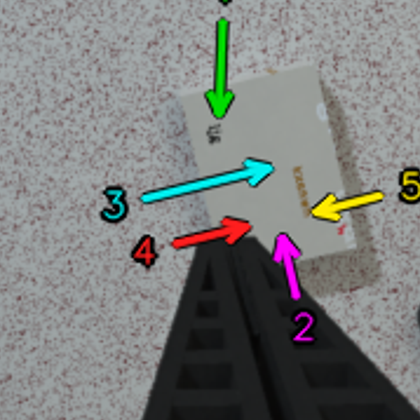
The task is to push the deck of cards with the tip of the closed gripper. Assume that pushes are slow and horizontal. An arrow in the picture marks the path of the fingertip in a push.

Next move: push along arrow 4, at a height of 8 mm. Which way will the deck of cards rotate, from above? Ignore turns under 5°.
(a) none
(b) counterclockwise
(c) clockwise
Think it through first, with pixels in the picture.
The push goes from (176, 243) to (245, 226).
In the picture, it goes mostly right.
The center of mass is at (266, 168).
The push's line passes below the center of mass.
Pushing right, below the center of mass, turns it counterclockwise.
Answer: b
